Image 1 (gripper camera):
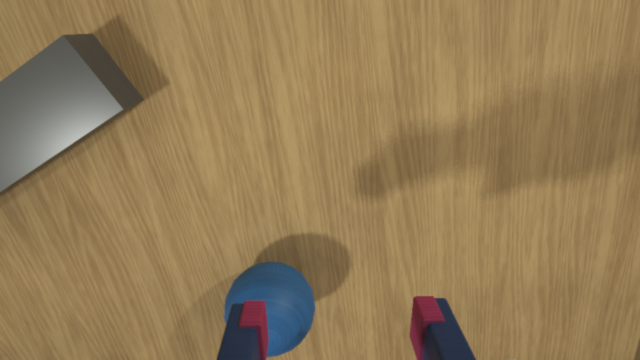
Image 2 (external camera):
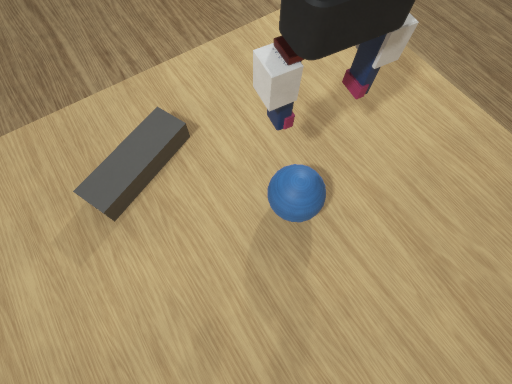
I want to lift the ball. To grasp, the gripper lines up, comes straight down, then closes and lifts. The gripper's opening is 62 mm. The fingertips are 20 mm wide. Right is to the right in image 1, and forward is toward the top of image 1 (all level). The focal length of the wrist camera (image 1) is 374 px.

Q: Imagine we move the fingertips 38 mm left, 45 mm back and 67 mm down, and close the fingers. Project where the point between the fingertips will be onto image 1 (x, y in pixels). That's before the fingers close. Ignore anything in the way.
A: (270, 298)

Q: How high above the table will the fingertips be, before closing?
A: 22 mm

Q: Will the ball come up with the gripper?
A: Yes.
